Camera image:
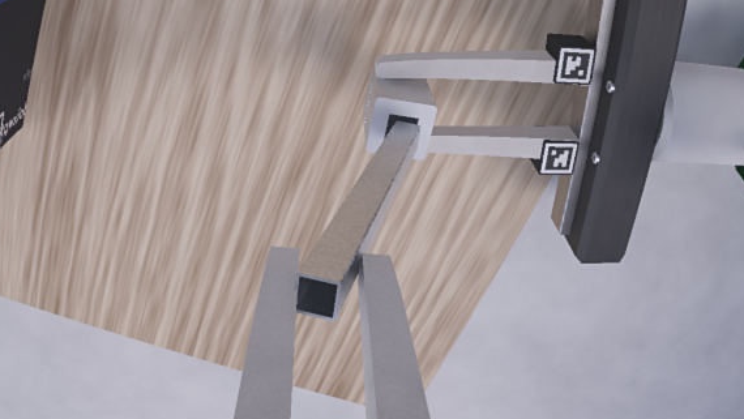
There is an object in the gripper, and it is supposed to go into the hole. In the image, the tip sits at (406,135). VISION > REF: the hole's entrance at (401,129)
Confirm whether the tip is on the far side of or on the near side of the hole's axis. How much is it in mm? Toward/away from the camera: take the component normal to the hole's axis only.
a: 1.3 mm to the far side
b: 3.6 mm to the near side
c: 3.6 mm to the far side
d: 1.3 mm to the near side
a
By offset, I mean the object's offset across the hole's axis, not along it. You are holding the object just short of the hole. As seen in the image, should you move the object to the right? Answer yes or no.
No
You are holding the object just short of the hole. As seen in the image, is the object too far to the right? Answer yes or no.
Yes
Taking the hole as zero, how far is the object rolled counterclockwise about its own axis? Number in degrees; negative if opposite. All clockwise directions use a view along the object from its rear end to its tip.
3
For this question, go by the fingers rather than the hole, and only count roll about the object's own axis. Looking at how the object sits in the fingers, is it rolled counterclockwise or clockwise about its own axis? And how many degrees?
Clockwise, 1°
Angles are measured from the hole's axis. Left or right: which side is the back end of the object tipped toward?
Left
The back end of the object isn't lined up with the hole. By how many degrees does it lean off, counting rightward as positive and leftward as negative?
-11°
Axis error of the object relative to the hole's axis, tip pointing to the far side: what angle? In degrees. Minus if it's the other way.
13
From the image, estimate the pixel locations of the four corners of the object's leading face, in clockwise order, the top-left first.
(395,120), (421,125), (417,150), (391,144)
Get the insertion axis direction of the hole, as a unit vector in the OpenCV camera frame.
[0.02, -0.62, 0.78]
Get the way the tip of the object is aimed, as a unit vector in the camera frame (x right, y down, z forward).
[0.27, -0.46, 0.85]
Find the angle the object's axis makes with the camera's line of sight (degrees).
18°
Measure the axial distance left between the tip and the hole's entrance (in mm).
3.2 mm
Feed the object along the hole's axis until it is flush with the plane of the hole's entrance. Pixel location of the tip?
(405,131)
